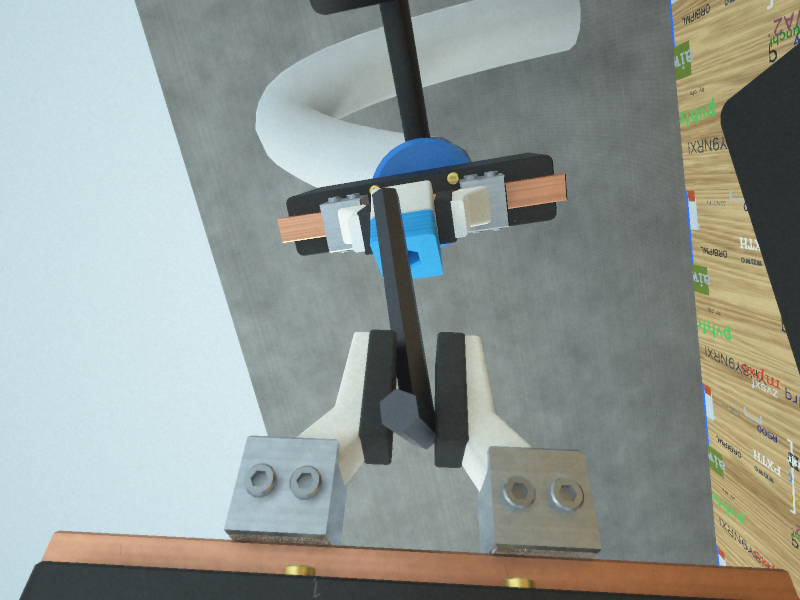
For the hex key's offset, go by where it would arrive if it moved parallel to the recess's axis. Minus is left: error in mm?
-6.4 mm
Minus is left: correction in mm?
6.4 mm
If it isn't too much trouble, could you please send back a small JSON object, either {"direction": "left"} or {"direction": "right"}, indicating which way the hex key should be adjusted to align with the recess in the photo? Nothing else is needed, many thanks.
{"direction": "right"}
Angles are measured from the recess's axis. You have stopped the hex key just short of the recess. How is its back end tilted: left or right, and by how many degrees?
Right, 7°
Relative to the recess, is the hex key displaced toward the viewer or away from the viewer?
Toward the viewer
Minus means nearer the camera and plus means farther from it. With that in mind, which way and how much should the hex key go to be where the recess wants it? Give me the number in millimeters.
+29.9 mm
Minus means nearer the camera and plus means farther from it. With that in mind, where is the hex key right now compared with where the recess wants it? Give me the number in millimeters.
-29.9 mm
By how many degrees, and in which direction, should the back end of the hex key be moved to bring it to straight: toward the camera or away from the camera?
8°, toward the camera
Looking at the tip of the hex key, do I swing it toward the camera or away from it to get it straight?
Away
